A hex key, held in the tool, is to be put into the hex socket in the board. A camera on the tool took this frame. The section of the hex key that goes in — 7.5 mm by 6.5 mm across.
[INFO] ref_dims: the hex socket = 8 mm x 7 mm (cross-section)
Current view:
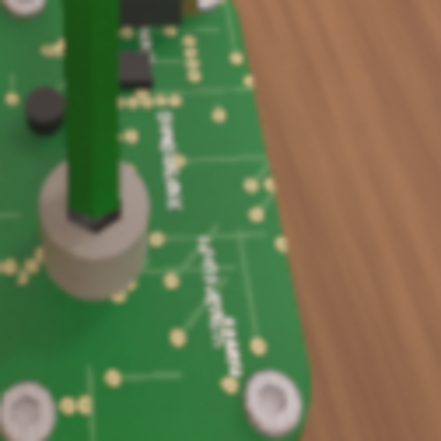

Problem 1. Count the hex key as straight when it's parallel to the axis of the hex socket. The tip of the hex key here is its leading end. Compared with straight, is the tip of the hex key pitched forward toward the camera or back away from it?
The tip is pitched forward toward the camera.
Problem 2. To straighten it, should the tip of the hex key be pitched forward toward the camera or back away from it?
The tip should be pitched back away from the camera.
